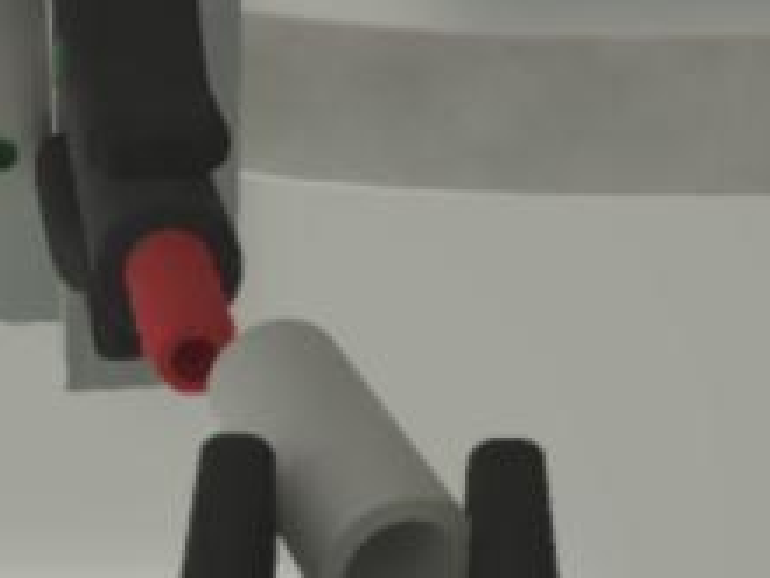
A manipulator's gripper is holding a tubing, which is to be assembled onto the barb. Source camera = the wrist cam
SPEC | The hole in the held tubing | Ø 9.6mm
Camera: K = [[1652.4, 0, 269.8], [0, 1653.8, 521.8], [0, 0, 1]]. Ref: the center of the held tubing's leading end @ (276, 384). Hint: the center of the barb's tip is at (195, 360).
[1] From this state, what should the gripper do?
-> Tilt the tubing's rear end 6.5° left and 2.7° to the near side, pivoting on its leading end. Shift the tubing 6 mm left and 4 mm to the near side. Then push it straight on.
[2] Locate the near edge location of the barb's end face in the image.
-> (183, 326)
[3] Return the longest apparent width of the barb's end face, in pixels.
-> 77 px
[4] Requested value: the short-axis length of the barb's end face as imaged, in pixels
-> 69 px
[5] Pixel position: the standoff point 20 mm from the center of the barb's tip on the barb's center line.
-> (225, 460)
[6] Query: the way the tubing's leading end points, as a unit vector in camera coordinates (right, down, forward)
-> [-0.28, -0.50, 0.82]
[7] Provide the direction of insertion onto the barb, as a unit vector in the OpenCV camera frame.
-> [-0.16, -0.50, 0.85]
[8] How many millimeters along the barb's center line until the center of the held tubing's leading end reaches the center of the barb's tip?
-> 1 mm
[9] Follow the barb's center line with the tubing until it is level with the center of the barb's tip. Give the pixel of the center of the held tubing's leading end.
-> (274, 377)
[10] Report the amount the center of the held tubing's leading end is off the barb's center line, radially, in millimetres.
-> 8 mm
